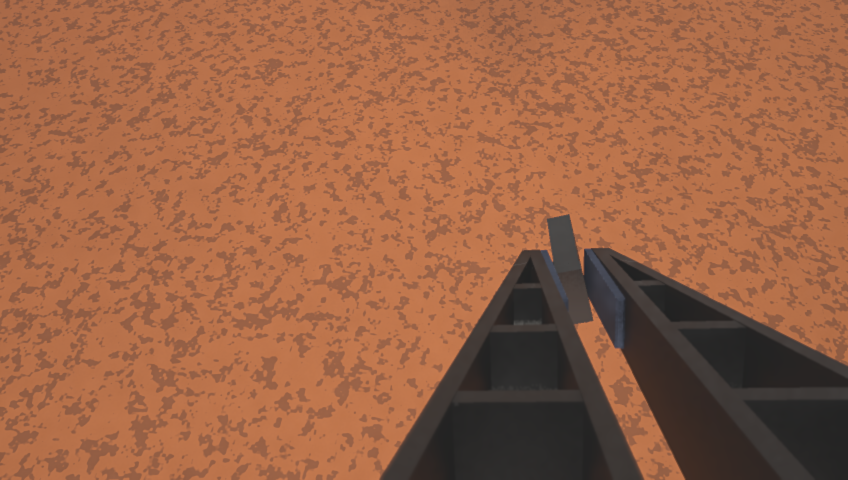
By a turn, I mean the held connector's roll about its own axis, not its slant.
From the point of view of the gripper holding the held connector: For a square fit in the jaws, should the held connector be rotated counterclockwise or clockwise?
Clockwise

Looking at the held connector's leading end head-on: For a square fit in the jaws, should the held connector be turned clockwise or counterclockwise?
Counterclockwise
